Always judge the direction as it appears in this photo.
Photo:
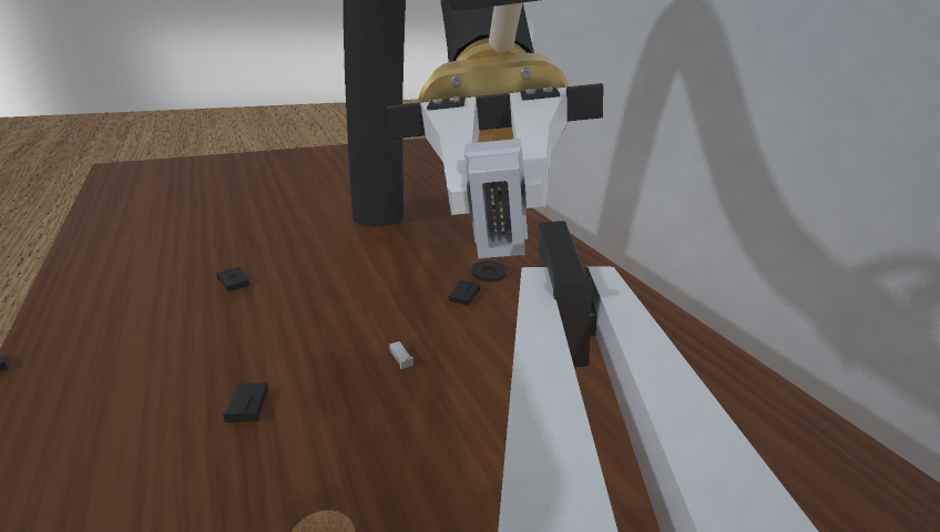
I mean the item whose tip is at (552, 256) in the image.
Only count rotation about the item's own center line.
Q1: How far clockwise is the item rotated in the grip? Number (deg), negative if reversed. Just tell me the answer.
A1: -4.1
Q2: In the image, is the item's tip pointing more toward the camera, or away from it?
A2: Away
